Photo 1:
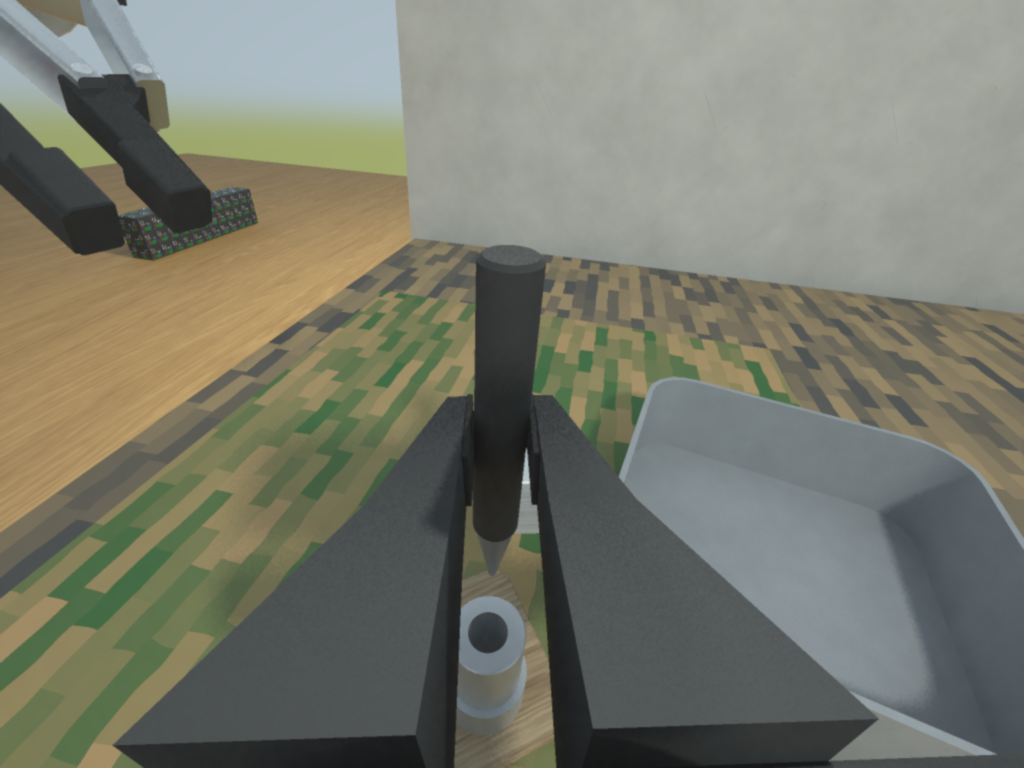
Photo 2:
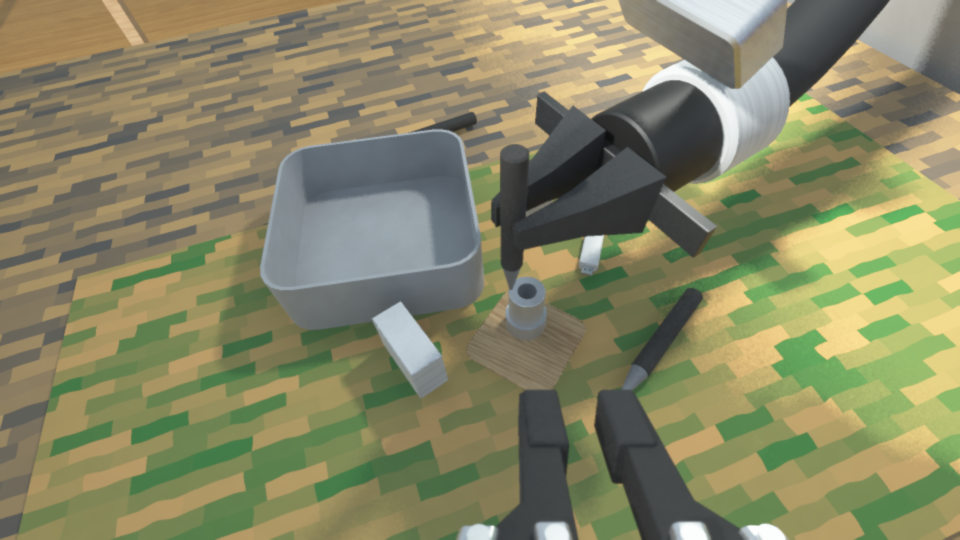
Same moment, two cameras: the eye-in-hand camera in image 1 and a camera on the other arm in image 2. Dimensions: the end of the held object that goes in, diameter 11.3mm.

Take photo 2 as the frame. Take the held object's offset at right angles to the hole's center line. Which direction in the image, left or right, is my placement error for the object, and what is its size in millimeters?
Left, 10 mm
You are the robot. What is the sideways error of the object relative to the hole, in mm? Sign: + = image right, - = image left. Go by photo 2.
-10 mm
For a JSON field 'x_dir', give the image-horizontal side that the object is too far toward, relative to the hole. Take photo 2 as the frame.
left
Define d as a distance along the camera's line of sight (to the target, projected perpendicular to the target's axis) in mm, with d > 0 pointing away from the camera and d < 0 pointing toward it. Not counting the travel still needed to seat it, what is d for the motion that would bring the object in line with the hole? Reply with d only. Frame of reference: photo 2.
7
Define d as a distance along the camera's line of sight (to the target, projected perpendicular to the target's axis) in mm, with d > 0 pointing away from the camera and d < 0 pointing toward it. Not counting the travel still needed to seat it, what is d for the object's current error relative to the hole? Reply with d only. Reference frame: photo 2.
-7
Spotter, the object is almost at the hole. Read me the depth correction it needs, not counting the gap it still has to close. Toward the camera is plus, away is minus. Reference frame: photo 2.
-7 mm
